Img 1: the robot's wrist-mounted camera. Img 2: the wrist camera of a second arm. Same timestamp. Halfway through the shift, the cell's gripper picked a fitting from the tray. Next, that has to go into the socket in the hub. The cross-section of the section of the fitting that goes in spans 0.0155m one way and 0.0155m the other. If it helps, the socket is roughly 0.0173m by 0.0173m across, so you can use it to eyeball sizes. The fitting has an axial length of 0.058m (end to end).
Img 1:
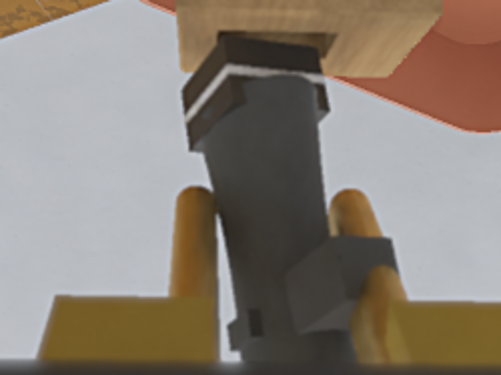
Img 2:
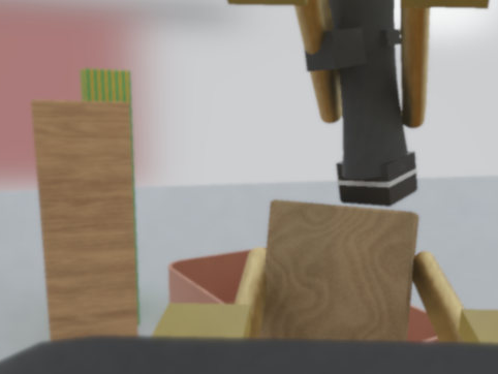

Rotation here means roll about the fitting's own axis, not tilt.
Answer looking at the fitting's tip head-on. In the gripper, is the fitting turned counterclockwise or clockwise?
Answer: Counterclockwise
